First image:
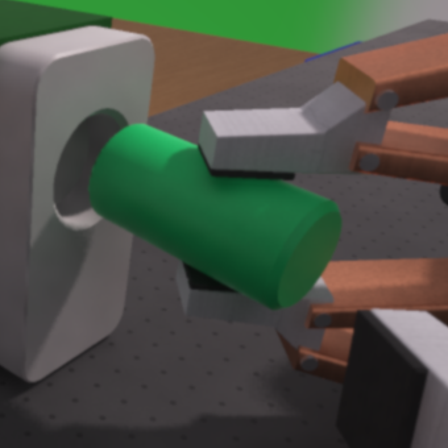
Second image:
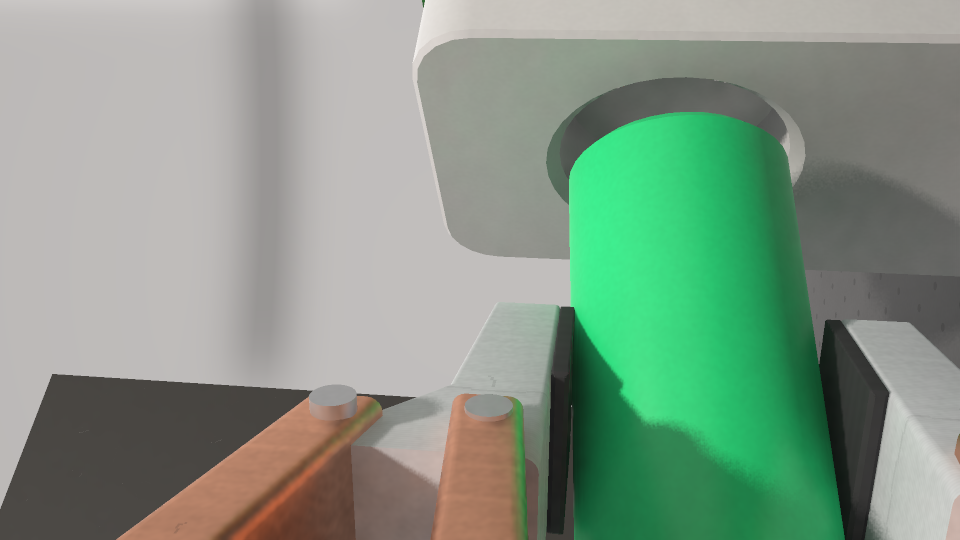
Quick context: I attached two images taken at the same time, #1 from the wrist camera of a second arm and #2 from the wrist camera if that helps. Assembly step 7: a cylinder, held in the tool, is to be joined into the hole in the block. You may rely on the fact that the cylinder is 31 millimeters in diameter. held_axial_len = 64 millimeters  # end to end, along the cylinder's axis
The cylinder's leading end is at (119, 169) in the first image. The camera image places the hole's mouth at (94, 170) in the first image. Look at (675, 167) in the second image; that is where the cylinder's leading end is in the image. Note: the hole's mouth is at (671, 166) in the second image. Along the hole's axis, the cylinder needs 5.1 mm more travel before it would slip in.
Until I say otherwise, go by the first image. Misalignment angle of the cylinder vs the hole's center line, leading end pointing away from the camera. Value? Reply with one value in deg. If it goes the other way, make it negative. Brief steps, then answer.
If it were straight, the cylinder would be seen about 58° from end-on
It's seen about 56° from end-on
Its rear end leans 58 - 56 = 2° toward the camera, so its leading end points away from the camera
Answer: 2

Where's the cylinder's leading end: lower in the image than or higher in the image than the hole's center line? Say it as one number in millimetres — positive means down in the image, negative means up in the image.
-2.8

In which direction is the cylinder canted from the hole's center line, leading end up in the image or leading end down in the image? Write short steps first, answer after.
Leading end at (119, 169)
50 mm back along its center line: (261, 237)
If it were straight, that would be at (272, 221)
The difference has a component of 18.6 px down in the image
At about 3.83 px/mm, that's 18.6 / 3.83 = 4.9 mm
Its rear end leans asin(4.9 / 50) = 6° that way, so its leading end points up in the image
Answer: up

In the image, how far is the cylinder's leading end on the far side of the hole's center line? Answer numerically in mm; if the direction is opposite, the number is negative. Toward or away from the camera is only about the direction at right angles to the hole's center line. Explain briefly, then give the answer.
The first image: leading end at (119, 169), hole at (94, 170)
The second image: leading end at (675, 167), hole at (671, 166)
Let g be the gap along the axis, d the offset away from the first image's camera, and s the offset downward in the first image
s ≈ -2.8 mm
In the first image it looks 7.2 mm out along the axis: 0.83 g + 0.55 d = 7.2
In the second image it looks 0.2 mm out along the axis: 0.79 g - 0.53 d + 0.32 s = 0.2
Solving: g = 5.1 mm, d = 5.5 mm
Answer: 5.5
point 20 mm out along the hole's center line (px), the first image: (148, 189)
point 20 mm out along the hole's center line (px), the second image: (673, 277)
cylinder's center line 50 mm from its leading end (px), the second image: (703, 518)
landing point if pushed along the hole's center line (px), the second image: (674, 140)
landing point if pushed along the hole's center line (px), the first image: (106, 165)
